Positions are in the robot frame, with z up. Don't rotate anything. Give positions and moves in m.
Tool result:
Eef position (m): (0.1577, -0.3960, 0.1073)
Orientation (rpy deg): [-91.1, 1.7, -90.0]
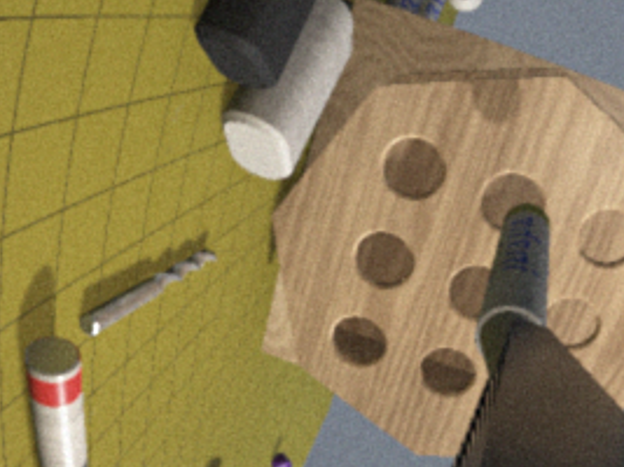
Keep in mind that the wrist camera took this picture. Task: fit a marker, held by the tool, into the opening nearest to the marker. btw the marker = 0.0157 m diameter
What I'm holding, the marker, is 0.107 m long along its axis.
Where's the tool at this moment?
(0.1577, -0.3960, 0.1073)
